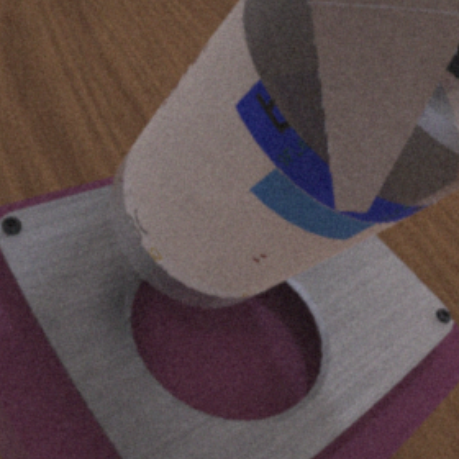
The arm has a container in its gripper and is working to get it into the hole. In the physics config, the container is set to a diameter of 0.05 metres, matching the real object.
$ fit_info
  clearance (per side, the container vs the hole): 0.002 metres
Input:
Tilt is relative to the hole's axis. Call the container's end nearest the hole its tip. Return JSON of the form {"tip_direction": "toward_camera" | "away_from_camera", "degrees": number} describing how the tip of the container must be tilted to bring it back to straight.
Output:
{"tip_direction": "toward_camera", "degrees": 13.8}
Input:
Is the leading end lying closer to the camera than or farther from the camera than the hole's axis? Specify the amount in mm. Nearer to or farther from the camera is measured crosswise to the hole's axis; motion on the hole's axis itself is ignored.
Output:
15.9 mm farther
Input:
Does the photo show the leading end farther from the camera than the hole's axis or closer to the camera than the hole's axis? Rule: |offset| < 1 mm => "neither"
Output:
farther
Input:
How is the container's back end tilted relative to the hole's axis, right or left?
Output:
right
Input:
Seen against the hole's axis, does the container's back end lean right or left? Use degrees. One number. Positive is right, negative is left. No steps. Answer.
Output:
17.0
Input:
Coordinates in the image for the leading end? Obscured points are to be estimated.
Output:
[197, 217]
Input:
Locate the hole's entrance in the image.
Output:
[232, 325]
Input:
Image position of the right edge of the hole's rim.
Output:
[322, 365]
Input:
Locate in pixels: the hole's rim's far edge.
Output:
[257, 259]
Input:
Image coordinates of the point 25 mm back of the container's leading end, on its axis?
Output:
[245, 176]
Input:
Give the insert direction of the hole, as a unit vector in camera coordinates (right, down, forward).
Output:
[-0.34, 0.70, 0.63]
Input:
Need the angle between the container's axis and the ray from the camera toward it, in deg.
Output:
35.1
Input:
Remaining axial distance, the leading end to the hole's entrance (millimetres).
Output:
15.3 mm
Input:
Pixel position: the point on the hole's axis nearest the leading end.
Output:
[251, 292]
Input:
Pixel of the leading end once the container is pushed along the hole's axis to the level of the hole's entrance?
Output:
[183, 254]
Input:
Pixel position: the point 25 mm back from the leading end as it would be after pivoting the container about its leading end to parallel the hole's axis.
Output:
[226, 145]
